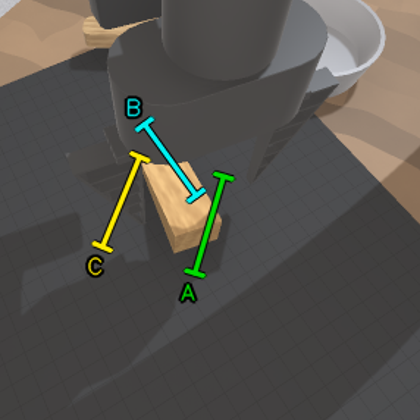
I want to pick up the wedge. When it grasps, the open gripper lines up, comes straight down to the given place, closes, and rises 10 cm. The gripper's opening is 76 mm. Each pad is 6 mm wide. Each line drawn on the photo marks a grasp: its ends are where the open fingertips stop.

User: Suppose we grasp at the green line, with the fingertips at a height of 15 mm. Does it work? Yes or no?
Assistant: No
